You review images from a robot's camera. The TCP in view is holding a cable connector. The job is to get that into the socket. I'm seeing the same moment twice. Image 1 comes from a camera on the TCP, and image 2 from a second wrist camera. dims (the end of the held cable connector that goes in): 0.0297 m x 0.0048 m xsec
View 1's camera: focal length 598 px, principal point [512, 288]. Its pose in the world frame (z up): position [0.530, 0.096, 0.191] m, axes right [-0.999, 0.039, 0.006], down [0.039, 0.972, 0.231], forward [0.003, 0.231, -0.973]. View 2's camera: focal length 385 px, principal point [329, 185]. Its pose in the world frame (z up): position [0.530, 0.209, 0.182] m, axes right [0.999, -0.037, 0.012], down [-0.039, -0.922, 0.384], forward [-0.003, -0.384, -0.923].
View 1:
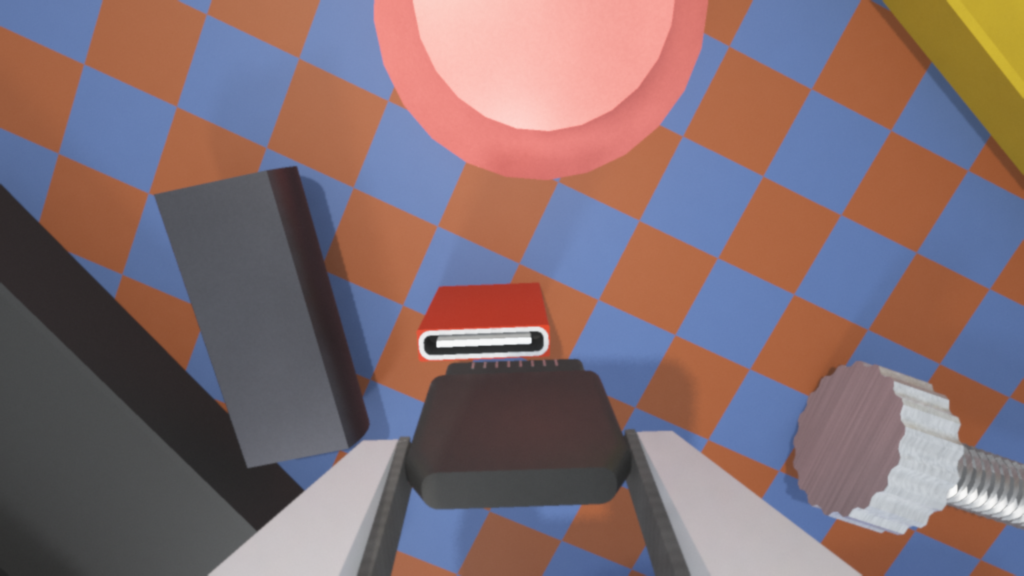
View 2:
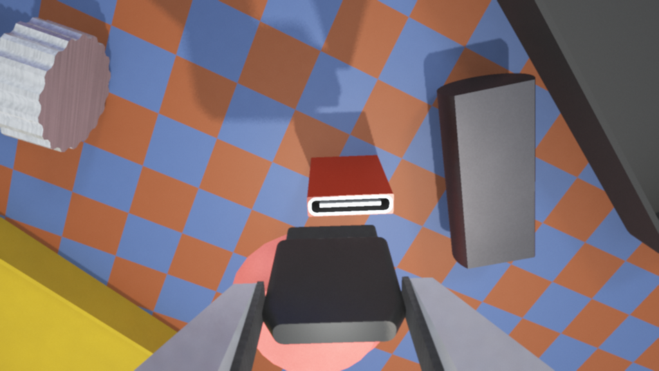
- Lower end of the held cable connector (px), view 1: [514, 370]
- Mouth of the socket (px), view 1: [483, 343]
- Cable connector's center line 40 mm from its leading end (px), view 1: [518, 465]
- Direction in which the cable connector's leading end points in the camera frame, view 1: [-0.01, -0.23, 0.97]
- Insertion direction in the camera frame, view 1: [-0.01, -0.23, 0.97]
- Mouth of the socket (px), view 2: [350, 205]
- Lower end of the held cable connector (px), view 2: [331, 231]
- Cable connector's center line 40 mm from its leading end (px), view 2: [334, 313]
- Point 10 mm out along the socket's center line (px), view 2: [352, 217]
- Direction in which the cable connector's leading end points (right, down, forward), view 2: [-0.01, -0.38, 0.92]
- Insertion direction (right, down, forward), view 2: [-0.01, -0.38, 0.92]
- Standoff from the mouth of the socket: 19.8 mm
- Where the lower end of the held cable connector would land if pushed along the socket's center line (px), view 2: [330, 206]
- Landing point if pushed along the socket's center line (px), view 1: [514, 341]
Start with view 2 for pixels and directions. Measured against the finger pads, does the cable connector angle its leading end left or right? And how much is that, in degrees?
0°
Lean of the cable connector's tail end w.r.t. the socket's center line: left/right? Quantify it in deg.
0°
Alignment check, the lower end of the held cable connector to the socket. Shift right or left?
Right
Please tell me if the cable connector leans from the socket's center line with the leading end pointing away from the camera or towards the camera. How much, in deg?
0°
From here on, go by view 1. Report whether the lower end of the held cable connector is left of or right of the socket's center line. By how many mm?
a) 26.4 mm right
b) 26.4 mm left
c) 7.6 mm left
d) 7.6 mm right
d
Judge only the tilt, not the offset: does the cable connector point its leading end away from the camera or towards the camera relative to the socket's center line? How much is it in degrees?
0°
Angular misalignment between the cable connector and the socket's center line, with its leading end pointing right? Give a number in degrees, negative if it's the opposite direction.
0
